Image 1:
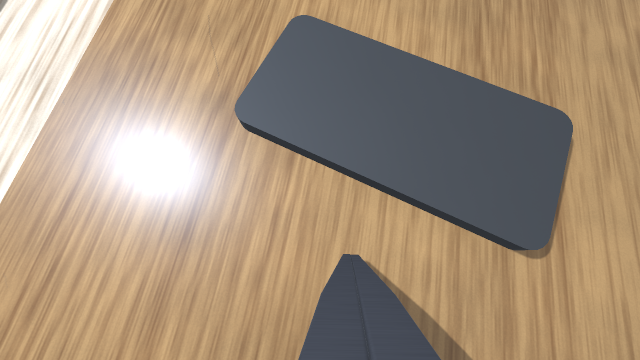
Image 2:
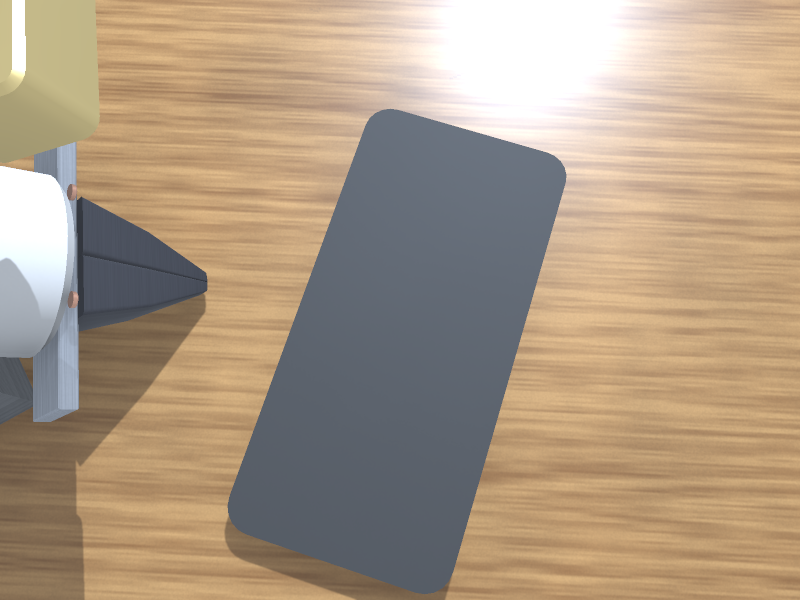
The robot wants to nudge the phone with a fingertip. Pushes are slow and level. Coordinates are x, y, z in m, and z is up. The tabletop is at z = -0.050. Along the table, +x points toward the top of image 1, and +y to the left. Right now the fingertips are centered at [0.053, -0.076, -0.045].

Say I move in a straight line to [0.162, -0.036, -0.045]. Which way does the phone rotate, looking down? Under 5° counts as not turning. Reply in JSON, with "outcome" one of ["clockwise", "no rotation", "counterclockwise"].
{"outcome": "clockwise"}

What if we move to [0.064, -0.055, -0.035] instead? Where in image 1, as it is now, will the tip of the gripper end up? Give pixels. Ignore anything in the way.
[303, 231]

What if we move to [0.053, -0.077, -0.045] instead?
[353, 257]
